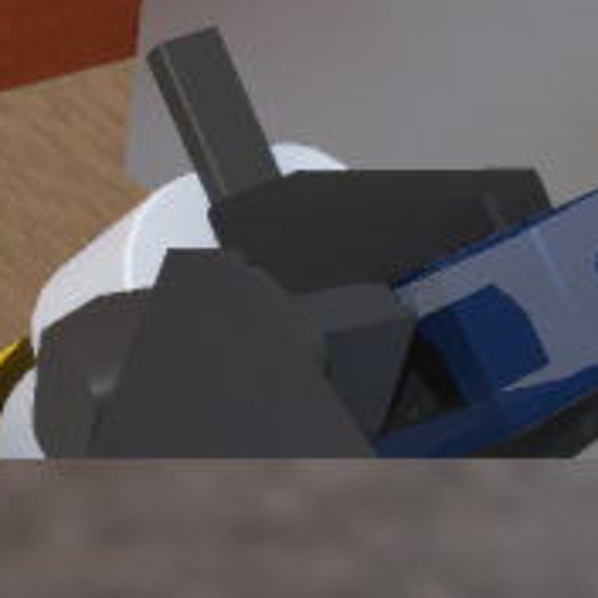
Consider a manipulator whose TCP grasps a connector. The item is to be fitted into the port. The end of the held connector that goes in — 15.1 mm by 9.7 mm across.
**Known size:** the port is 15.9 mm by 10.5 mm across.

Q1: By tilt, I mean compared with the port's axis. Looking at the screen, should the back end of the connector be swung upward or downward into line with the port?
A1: downward
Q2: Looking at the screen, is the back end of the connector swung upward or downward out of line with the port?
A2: upward
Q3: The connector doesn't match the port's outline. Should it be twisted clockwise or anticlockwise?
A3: clockwise
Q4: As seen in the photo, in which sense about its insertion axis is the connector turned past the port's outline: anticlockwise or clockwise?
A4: anticlockwise
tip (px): [374, 347]
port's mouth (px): [401, 380]
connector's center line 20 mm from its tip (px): [218, 380]
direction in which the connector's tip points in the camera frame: [0.89, -0.19, 0.42]
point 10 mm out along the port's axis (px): [332, 414]
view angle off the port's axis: 52.5°
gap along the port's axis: 1.5 mm
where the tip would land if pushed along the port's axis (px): [384, 343]
